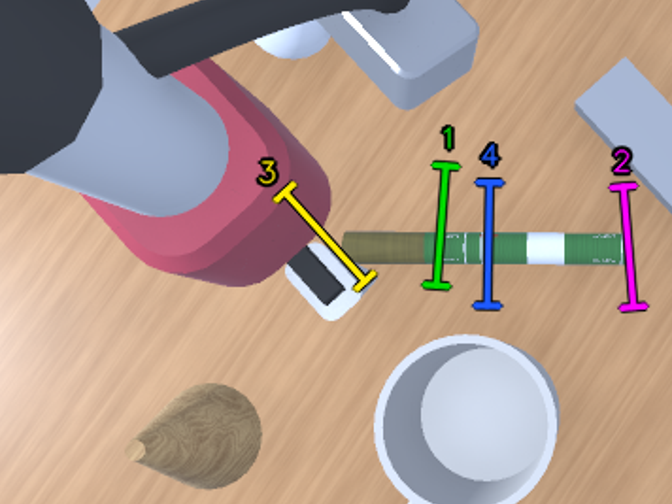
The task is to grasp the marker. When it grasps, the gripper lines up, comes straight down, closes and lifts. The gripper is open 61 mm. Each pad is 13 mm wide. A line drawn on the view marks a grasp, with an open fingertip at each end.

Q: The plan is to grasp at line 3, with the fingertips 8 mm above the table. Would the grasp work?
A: No.
